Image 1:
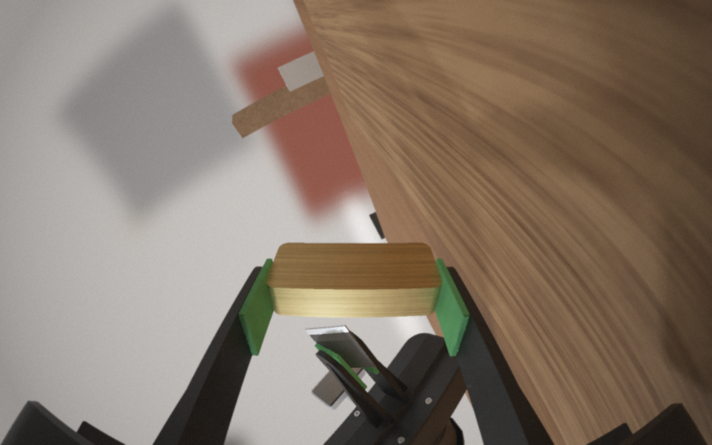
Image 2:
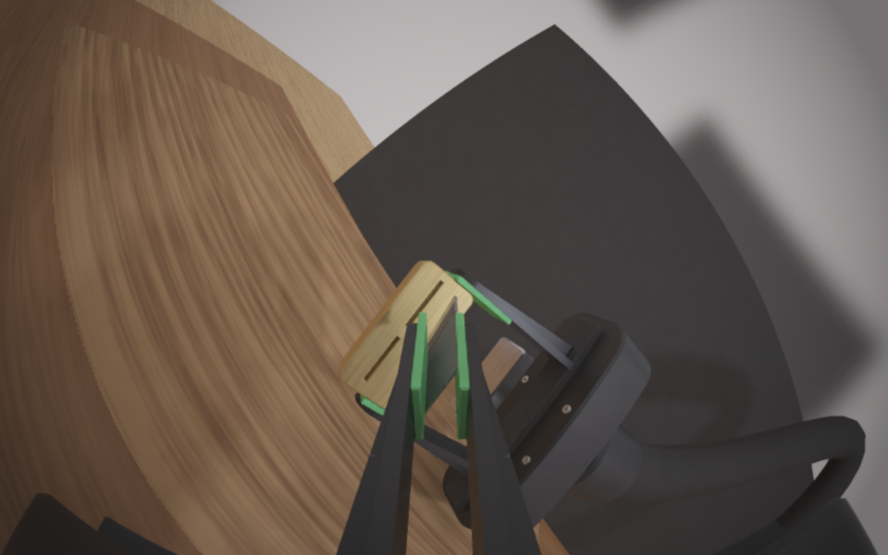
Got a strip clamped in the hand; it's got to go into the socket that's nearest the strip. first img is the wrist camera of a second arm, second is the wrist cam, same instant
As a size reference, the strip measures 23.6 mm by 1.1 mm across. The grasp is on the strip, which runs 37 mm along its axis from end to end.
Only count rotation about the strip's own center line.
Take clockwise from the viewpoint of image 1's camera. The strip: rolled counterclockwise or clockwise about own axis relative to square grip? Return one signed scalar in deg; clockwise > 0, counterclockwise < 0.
-28
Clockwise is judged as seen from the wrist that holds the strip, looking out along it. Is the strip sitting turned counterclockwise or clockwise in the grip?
clockwise
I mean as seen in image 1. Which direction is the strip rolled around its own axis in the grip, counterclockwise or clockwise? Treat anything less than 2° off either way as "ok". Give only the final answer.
counterclockwise
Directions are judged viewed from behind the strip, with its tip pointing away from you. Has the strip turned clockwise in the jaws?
yes
